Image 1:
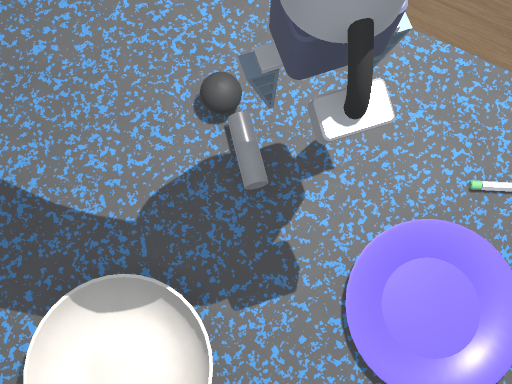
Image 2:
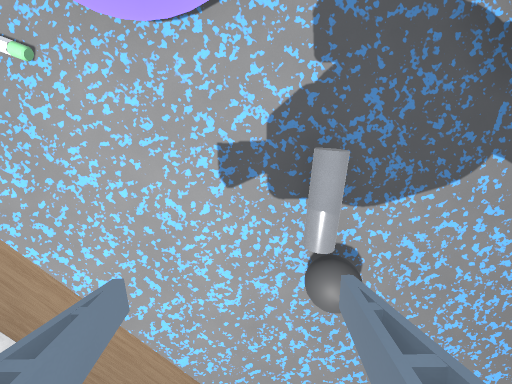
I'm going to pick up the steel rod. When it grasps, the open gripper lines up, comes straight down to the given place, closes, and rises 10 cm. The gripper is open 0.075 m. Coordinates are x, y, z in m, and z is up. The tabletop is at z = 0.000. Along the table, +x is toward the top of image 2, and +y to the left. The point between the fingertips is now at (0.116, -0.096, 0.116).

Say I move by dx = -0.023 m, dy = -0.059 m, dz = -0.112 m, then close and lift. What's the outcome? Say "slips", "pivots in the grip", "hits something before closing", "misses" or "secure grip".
secure grip
